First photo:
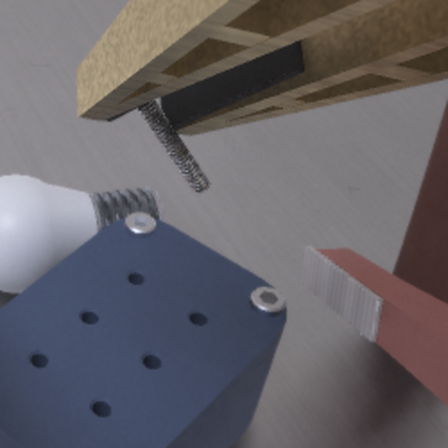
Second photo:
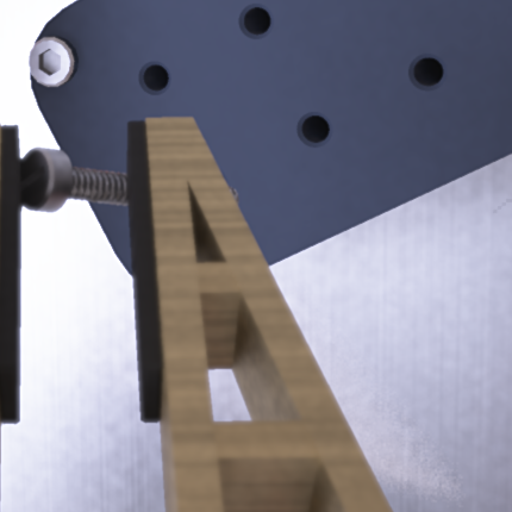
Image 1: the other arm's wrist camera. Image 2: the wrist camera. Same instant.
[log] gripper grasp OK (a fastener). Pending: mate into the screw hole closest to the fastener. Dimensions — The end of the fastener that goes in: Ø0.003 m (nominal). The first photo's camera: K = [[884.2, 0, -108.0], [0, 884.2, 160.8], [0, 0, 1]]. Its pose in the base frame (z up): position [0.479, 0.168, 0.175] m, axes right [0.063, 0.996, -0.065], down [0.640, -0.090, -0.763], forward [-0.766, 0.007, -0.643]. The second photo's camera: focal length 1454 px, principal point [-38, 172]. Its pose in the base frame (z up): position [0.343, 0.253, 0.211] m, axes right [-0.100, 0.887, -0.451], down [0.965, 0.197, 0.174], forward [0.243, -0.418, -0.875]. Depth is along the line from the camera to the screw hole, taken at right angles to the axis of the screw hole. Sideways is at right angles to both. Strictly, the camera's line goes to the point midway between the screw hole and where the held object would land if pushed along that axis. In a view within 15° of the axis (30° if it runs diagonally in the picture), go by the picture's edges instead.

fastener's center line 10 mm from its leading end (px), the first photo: [173, 144]
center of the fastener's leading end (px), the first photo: [201, 187]
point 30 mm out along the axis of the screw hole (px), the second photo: [246, 171]
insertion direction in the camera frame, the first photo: [0.06, 0.76, 0.64]
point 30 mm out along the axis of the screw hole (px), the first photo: [174, 251]
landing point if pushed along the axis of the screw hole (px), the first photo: [165, 359]
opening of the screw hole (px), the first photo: [152, 360]
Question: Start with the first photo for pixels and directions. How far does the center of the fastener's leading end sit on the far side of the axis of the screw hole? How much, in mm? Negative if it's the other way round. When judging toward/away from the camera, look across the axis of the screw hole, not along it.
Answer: +1.1
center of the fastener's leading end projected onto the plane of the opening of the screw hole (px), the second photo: [334, 132]
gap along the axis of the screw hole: 44.3 mm
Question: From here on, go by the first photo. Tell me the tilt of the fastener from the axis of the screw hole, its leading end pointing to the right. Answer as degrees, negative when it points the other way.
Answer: +33
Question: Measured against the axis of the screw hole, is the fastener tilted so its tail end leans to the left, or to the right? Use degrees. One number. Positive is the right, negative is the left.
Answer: -33
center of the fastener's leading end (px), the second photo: [228, 201]
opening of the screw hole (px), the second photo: [314, 129]
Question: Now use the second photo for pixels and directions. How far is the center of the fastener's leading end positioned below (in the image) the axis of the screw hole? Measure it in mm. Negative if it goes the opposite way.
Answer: +0.2
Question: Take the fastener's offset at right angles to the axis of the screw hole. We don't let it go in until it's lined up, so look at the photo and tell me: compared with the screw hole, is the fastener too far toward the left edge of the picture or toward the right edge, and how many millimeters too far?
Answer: Toward the right edge, 2.4 mm
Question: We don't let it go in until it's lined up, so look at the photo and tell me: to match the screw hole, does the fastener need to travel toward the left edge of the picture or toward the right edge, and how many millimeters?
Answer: Toward the left edge, 2.4 mm
